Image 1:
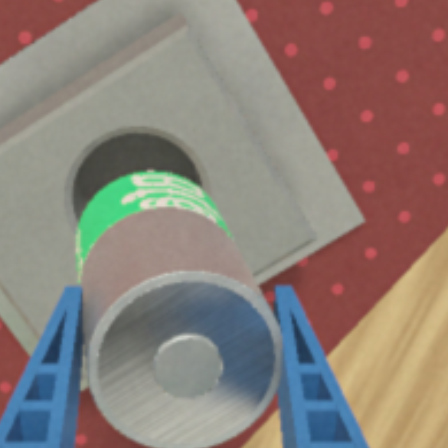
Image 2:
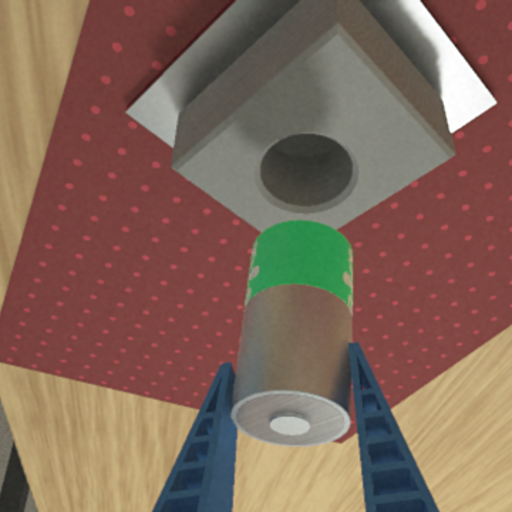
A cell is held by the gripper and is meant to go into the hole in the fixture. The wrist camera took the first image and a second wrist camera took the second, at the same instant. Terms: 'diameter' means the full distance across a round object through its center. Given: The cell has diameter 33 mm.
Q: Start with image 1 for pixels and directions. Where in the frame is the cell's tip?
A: [150, 243]
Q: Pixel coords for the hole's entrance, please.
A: [138, 199]
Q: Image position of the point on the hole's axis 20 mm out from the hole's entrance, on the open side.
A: [139, 222]
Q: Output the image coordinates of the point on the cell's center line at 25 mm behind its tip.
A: [163, 285]
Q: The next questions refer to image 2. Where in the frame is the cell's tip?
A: [302, 255]
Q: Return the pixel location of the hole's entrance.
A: [306, 175]
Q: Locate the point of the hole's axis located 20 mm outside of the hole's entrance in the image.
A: [307, 215]
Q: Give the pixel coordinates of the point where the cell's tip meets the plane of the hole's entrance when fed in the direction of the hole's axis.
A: [300, 177]
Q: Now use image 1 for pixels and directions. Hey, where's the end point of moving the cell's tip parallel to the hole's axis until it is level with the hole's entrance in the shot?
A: [146, 198]
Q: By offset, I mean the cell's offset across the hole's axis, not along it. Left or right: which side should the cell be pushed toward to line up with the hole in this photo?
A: left
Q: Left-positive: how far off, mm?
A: -2.1 mm
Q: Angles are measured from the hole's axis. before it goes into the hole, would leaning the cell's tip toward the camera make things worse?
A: yes
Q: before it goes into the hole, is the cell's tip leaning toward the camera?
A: yes
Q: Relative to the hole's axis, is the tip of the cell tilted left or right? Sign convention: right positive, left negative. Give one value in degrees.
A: -4
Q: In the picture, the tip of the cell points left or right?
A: left
